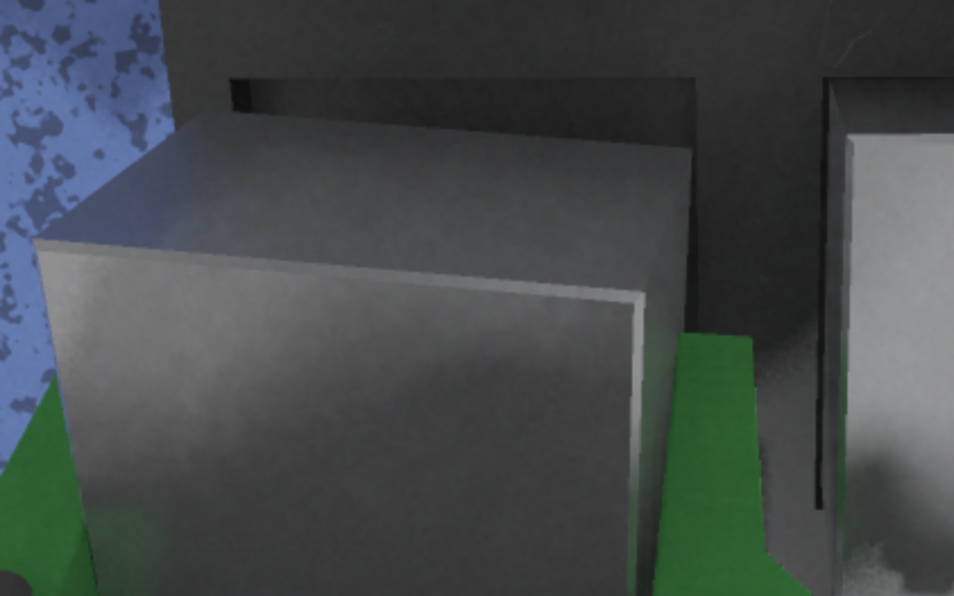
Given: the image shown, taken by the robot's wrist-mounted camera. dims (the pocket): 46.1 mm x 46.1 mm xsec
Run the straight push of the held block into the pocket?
Not yet. Tilt the held block's back end 4° right and 8° toward the top of the picture, pivoting on its leading end. Turn it 4° counterclockwise, as seen from its back end. Move the held block 1.1 mm toward the top of the picture. Then guide it straight in.
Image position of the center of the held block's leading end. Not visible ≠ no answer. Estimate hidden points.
(454, 346)
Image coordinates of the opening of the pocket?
(474, 302)
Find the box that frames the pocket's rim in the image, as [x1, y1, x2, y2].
[229, 77, 700, 508]
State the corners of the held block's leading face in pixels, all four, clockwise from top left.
(214, 114), (685, 152), (668, 551), (259, 510)
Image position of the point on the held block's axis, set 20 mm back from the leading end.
(393, 455)
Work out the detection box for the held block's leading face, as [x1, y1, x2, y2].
[214, 114, 685, 551]
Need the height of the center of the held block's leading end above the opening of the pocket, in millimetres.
10.5
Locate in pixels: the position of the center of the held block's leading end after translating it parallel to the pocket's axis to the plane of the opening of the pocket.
(475, 312)
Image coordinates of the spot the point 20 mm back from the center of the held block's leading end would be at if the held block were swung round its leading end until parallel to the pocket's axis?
(405, 424)
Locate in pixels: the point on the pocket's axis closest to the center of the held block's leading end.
(453, 335)
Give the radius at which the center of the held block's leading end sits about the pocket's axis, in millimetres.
1.1
